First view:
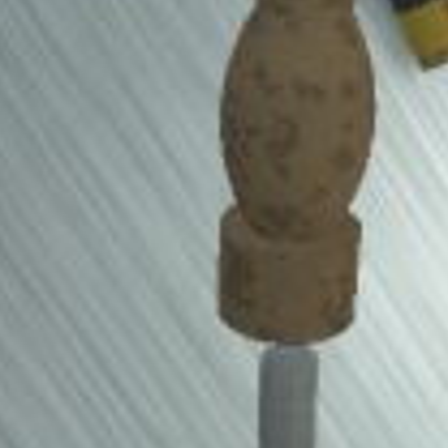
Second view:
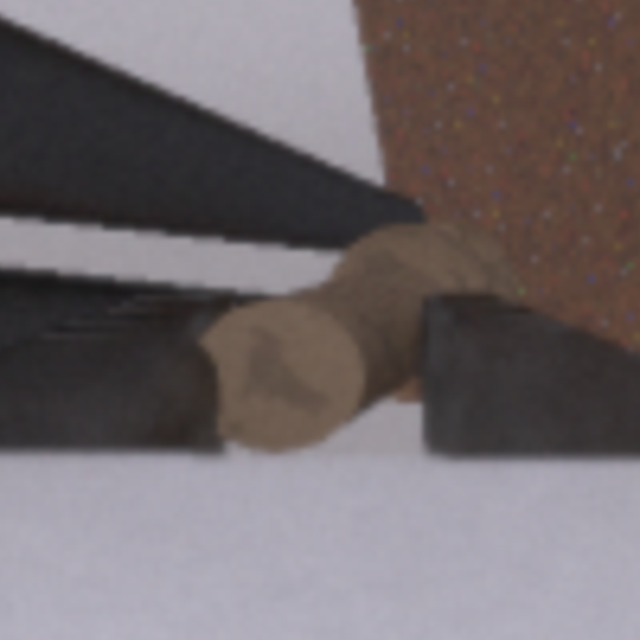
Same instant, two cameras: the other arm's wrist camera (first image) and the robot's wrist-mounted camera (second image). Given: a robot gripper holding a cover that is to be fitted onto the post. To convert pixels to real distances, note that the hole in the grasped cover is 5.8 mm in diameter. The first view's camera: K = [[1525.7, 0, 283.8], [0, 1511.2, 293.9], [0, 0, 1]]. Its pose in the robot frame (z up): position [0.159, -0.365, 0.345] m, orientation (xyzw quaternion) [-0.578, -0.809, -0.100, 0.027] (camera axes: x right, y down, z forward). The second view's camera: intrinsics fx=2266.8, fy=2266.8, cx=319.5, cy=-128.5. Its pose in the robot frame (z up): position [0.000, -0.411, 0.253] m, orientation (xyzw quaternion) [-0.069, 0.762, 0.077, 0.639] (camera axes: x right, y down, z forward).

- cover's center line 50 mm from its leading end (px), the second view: (336, 347)

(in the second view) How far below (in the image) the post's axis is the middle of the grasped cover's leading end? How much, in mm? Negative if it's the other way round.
-0.6

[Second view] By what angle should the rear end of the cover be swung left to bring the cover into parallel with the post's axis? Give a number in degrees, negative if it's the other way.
-11
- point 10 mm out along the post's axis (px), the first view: (292, 244)
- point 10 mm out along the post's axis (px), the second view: (463, 307)
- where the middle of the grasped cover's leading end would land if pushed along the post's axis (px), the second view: (441, 293)
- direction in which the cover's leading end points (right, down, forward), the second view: [0.18, 0.12, 0.98]

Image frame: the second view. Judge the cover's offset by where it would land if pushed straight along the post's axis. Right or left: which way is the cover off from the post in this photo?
It's off to the left.
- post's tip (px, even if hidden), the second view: (454, 300)
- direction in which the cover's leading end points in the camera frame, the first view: [-0.05, 0.88, 0.46]
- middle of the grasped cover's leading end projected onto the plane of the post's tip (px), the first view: (284, 354)
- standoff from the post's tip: 3.9 mm
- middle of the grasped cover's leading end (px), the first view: (285, 313)
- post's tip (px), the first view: (289, 350)
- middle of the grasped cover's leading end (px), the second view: (444, 296)
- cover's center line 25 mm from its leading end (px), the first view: (301, 47)
